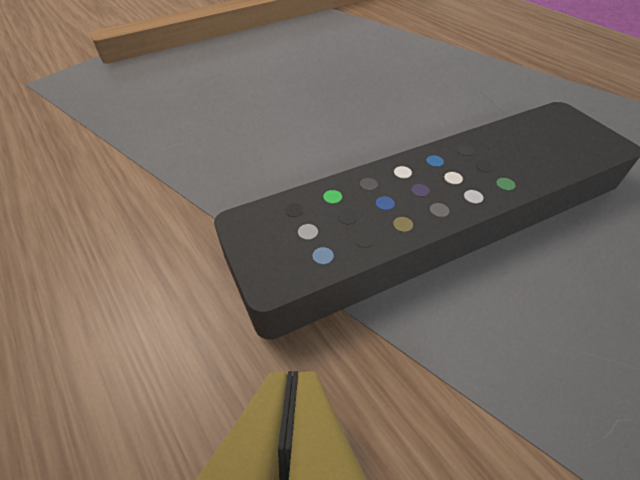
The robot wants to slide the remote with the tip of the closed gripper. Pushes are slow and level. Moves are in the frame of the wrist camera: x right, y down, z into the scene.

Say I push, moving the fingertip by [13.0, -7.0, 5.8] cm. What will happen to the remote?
It slides along with almost no turn.
